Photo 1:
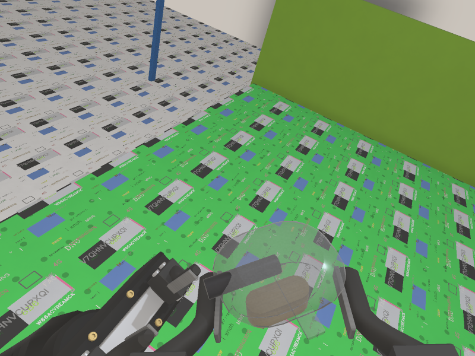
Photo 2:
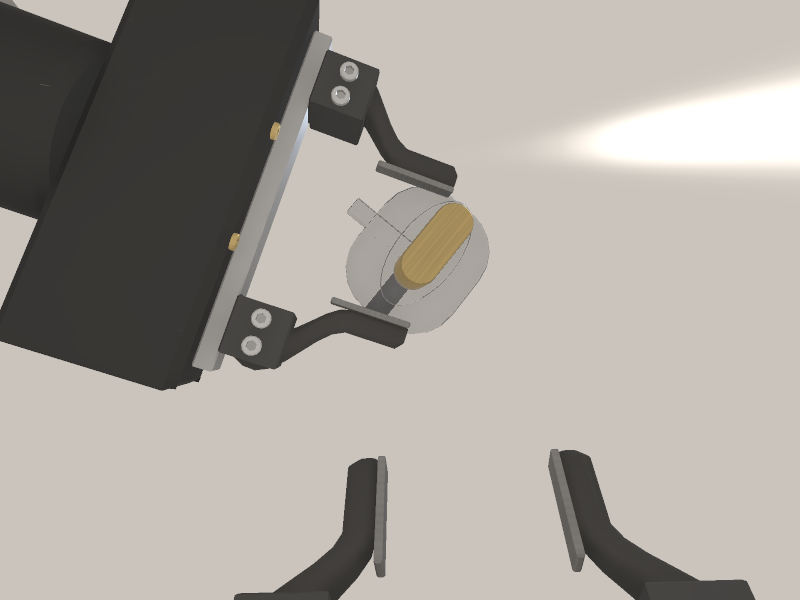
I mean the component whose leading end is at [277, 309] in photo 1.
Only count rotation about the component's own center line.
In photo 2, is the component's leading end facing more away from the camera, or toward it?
toward
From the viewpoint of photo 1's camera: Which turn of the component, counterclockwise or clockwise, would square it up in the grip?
clockwise
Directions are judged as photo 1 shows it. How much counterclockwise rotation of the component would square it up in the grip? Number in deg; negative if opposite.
-21
